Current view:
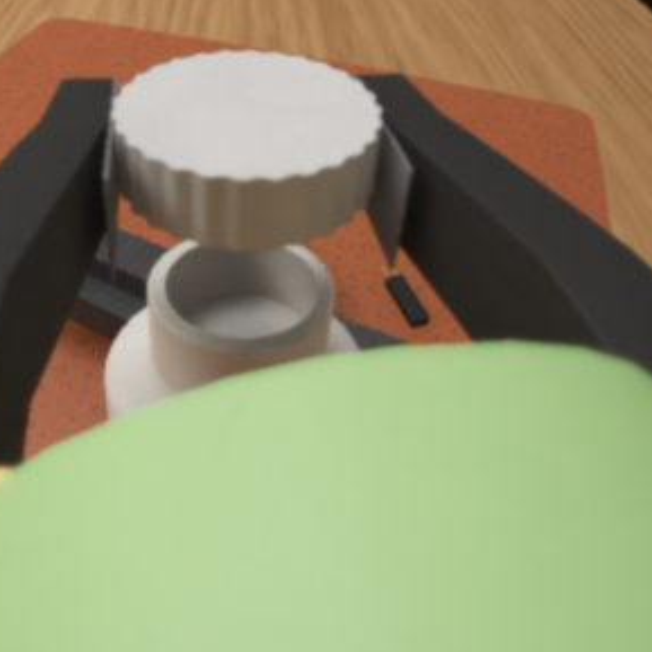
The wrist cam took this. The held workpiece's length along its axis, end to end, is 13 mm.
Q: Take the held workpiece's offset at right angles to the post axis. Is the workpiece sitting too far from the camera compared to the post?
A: No
